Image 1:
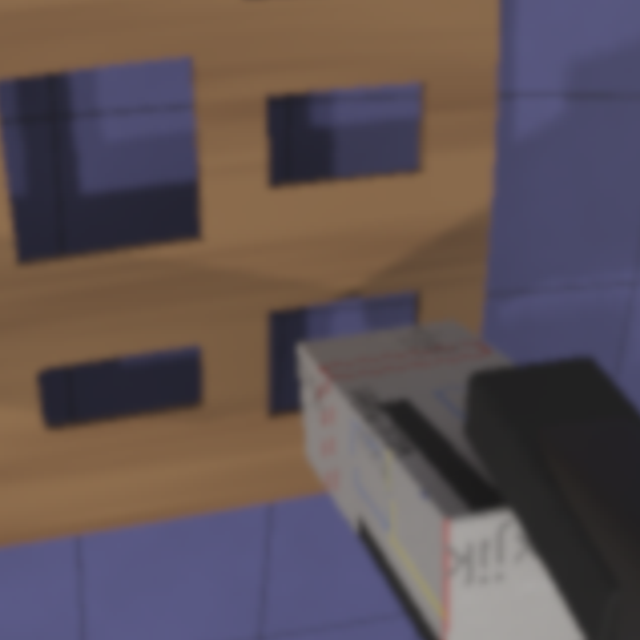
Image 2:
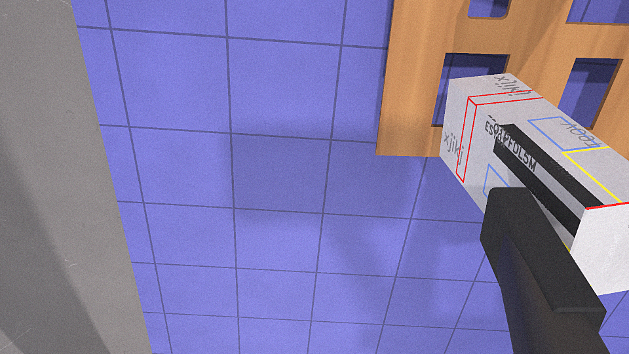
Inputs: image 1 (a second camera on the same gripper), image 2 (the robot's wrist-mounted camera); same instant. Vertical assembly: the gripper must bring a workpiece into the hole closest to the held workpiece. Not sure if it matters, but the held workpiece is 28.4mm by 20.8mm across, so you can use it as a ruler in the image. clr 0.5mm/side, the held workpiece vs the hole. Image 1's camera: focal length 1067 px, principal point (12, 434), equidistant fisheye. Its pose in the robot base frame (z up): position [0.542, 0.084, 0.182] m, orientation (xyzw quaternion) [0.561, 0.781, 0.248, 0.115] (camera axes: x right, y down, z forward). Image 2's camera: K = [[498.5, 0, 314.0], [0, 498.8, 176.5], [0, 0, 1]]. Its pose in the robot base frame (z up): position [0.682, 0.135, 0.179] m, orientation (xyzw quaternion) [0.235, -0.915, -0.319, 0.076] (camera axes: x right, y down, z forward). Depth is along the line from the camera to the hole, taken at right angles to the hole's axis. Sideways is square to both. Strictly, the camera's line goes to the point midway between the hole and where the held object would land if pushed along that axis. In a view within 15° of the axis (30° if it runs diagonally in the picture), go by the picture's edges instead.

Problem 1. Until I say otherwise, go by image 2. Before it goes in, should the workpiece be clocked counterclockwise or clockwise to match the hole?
clockwise
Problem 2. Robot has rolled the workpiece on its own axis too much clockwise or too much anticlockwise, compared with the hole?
anticlockwise
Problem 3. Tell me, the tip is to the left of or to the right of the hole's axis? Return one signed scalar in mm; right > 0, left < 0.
-2
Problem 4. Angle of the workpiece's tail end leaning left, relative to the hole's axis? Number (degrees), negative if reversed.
-12.0
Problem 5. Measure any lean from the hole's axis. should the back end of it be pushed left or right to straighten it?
left
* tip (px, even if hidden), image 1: (380, 387)
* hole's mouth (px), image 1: (344, 354)
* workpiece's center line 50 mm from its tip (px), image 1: (493, 509)
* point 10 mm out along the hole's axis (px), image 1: (365, 381)
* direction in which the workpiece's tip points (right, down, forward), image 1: [0.01, -0.36, 0.93]
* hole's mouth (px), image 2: (468, 92)
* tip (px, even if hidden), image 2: (472, 115)
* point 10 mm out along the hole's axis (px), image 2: (475, 107)
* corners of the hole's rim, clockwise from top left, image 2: (445, 52), (510, 54), (489, 128), (430, 127)
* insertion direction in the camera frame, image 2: [0.01, -0.62, 0.79]
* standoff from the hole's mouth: 12 mm
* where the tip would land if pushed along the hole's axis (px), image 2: (464, 98)
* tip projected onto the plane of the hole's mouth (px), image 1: (356, 357)
